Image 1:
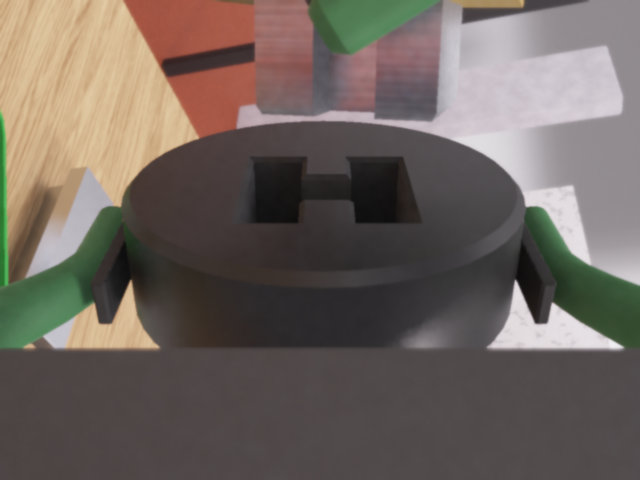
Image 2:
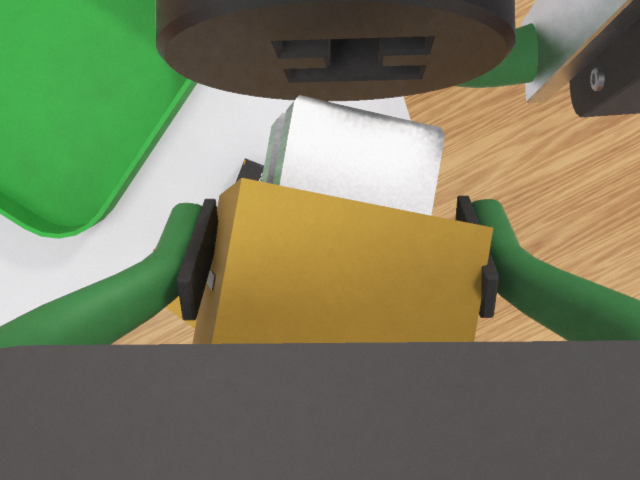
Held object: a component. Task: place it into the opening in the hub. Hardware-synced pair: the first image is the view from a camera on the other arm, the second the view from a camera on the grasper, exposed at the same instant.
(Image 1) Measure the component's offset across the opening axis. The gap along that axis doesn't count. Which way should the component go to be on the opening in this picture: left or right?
left

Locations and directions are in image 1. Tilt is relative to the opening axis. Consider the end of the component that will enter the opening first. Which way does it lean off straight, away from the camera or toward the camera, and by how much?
Toward the camera, 10.6°

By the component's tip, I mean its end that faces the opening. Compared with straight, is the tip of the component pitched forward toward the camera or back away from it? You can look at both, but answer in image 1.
The tip is pitched forward toward the camera.
